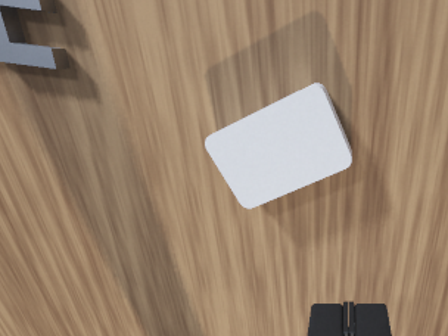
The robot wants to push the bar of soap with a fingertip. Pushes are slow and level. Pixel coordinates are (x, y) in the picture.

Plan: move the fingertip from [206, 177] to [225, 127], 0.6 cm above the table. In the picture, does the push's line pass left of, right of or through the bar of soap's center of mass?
Left of it

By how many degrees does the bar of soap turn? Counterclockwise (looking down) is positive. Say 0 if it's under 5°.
-28
